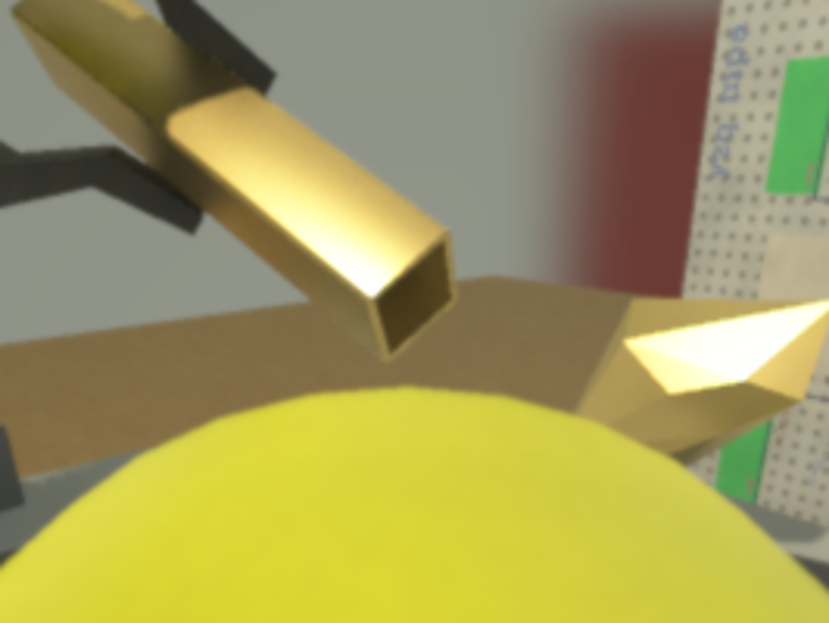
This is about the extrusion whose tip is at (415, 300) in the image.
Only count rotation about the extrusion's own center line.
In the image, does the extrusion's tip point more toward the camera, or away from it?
toward

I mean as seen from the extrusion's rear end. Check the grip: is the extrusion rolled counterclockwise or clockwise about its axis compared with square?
counterclockwise

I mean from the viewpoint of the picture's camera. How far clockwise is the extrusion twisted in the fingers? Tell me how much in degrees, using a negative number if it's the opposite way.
30

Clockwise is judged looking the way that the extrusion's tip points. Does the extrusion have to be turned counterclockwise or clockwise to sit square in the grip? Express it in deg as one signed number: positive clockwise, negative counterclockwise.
30

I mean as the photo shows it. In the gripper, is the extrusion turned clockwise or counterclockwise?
clockwise
